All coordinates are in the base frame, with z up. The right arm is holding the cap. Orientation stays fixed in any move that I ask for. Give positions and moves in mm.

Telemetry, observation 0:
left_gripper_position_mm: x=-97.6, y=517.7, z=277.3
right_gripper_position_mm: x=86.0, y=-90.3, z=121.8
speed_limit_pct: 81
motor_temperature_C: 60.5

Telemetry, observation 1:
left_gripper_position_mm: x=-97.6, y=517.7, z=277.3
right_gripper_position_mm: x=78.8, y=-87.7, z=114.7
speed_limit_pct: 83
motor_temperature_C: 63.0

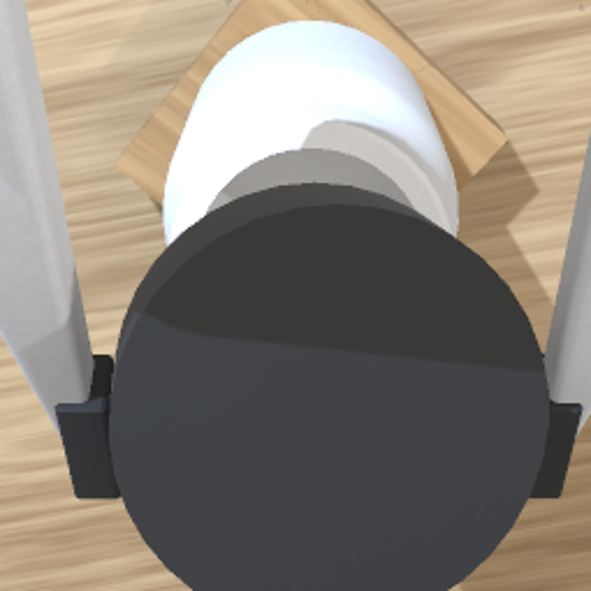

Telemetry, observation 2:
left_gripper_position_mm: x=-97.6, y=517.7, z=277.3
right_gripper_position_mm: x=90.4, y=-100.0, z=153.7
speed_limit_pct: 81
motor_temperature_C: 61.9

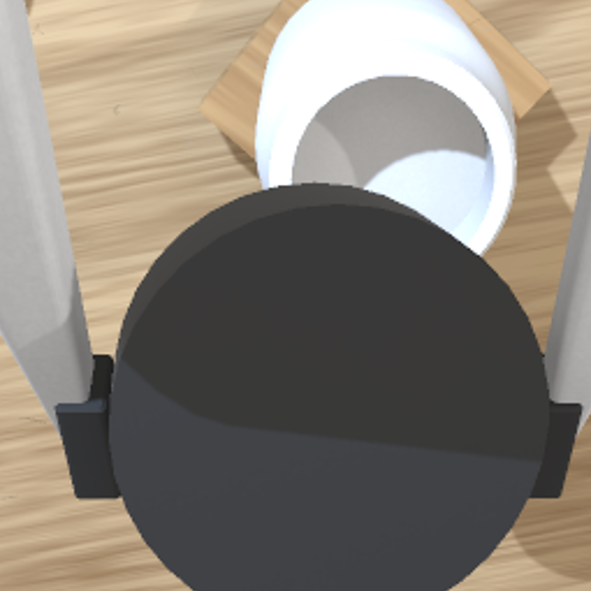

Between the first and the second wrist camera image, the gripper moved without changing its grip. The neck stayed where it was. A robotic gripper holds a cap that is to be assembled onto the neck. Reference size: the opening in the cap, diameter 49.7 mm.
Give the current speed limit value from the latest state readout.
81%
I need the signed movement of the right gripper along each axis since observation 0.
x=4.4, y=-9.7, z=31.9
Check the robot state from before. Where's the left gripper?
x=-97.6, y=517.7, z=277.3
